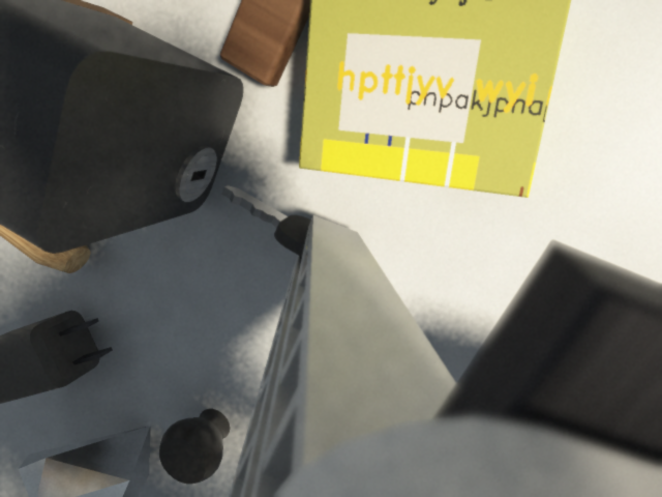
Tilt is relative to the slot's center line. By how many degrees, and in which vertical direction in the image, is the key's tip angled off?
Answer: 2° up
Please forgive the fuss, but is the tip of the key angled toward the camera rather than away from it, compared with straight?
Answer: Yes
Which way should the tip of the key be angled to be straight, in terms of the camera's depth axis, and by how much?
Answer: Away from the camera, 2°
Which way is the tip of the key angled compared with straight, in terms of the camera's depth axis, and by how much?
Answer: Toward the camera, 2°
